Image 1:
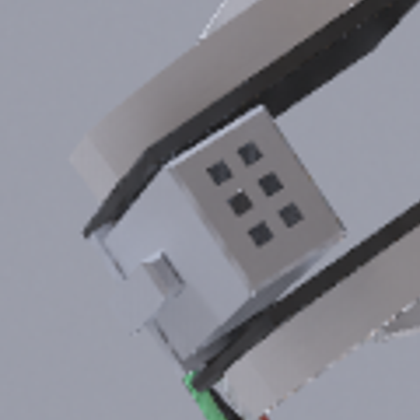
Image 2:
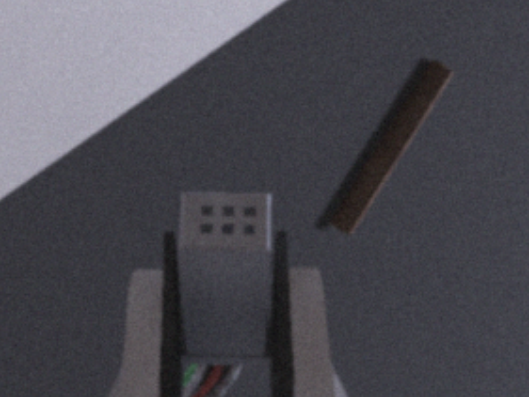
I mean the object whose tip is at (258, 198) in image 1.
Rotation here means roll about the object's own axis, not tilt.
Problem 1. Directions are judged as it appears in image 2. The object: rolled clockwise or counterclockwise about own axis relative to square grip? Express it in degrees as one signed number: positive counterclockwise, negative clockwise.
-2.2
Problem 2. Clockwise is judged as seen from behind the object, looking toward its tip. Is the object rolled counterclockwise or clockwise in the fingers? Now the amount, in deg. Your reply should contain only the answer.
Counterclockwise, 2.2 degrees
